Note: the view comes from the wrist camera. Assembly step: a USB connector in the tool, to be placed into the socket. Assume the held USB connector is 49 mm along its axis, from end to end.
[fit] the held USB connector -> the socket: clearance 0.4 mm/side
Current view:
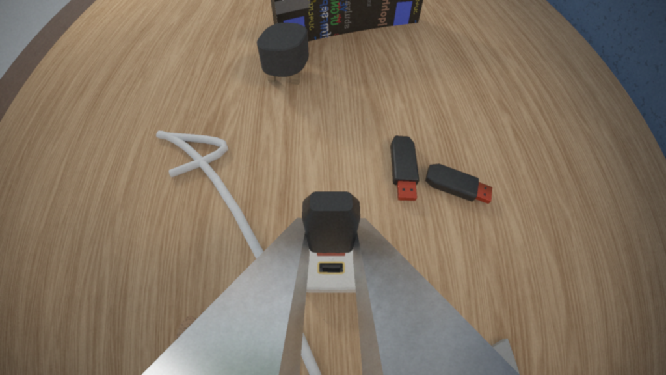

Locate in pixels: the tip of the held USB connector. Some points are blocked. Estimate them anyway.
(331, 251)
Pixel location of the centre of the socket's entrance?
(331, 267)
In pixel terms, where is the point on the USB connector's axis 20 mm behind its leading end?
(331, 235)
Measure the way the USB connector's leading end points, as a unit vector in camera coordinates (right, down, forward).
[-0.01, 0.48, 0.88]
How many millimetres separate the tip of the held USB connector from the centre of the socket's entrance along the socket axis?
Can't tell exactly when looking along the axis: roughly 24 to 41 mm. A look from the side would help.
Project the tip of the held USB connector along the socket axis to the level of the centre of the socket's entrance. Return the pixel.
(331, 267)
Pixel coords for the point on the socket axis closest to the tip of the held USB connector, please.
(331, 251)
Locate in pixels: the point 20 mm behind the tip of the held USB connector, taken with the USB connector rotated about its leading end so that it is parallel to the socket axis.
(331, 235)
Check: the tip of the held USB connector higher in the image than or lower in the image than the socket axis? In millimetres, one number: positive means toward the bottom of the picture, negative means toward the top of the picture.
0.0
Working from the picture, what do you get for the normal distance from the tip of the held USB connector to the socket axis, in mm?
0.1
